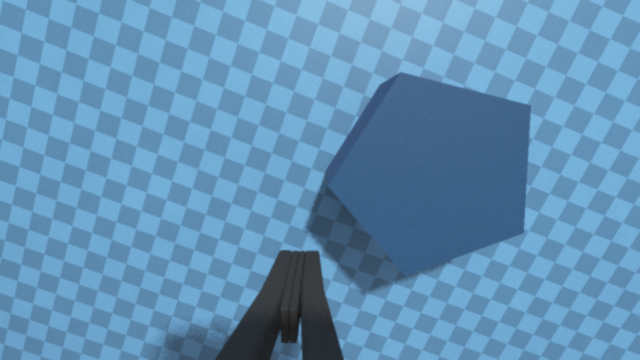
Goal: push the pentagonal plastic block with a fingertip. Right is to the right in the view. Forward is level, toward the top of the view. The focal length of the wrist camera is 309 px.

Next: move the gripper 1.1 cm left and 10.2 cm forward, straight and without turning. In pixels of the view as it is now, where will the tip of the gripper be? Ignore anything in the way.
(267, 9)

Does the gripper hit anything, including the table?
No

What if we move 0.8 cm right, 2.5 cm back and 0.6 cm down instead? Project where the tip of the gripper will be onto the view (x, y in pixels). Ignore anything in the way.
(318, 305)
